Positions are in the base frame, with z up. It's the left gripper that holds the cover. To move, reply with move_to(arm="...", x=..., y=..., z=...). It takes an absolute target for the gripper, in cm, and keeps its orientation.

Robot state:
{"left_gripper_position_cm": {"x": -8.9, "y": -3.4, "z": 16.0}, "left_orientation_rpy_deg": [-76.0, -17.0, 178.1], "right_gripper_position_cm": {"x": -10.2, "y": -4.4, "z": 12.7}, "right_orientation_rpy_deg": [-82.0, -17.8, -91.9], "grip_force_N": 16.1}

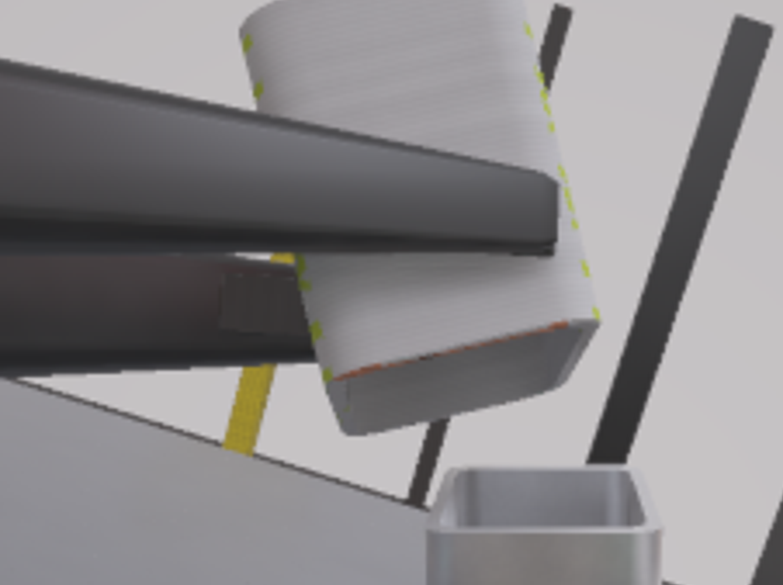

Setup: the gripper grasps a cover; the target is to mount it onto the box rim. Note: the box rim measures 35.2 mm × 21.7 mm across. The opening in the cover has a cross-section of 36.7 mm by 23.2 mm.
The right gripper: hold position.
move_to(arm="right", x=-10.2, y=-4.4, z=12.7)
